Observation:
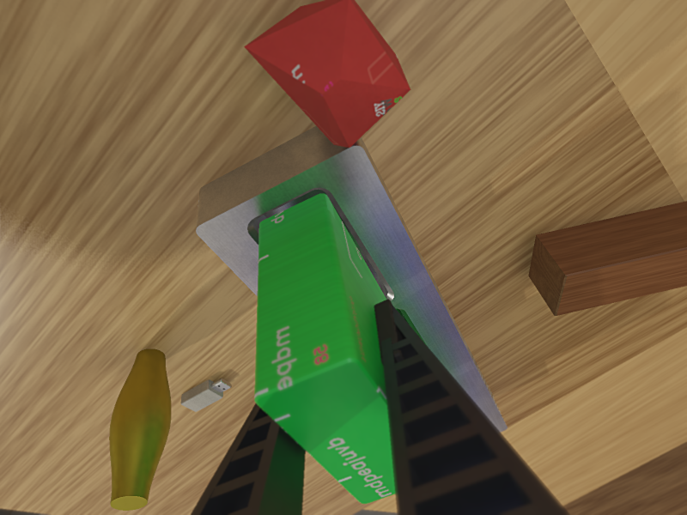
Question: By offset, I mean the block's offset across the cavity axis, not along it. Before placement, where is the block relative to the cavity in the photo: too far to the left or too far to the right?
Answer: It's too far to the right.
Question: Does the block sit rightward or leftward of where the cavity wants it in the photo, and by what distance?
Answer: Rightward, 0.7 mm
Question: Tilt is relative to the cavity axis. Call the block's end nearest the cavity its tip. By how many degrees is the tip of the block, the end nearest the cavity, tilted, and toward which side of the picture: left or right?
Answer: 2° to the right
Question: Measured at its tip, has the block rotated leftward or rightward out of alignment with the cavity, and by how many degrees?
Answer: Rightward, 2°
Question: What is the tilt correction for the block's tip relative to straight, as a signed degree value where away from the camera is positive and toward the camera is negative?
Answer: -5°
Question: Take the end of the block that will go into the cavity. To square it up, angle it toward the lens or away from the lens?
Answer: Toward the lens
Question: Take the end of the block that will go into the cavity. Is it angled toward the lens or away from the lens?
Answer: Away from the lens
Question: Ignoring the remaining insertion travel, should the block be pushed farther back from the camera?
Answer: Yes.
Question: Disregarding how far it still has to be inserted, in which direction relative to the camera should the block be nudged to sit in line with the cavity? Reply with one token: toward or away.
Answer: away
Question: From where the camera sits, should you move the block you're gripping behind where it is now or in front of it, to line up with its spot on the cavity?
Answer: Behind
